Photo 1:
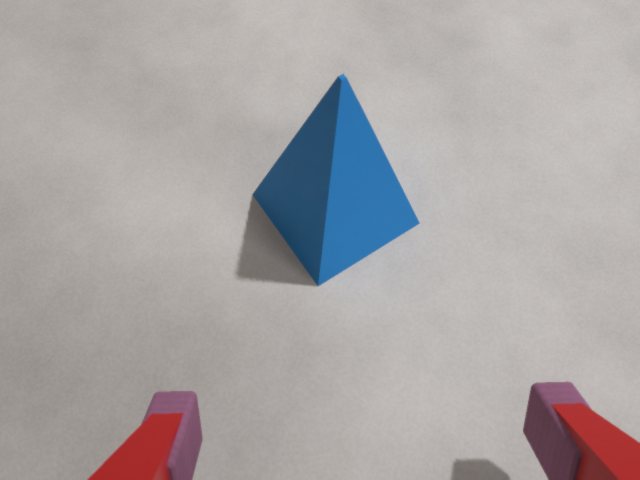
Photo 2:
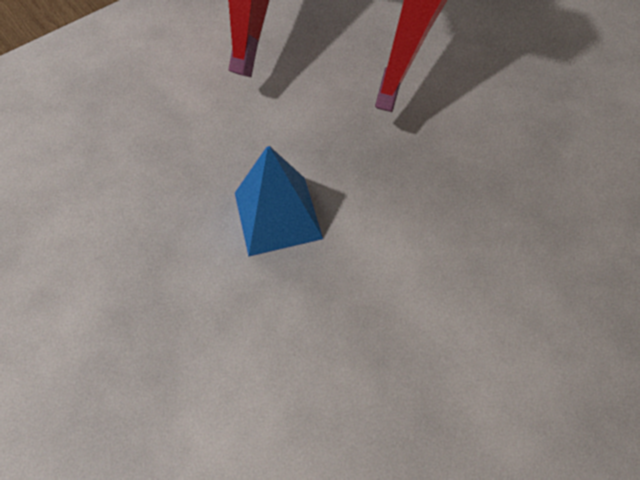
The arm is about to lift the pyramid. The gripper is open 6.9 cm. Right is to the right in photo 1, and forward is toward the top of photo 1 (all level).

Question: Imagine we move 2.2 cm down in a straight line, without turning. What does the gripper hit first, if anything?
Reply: The table
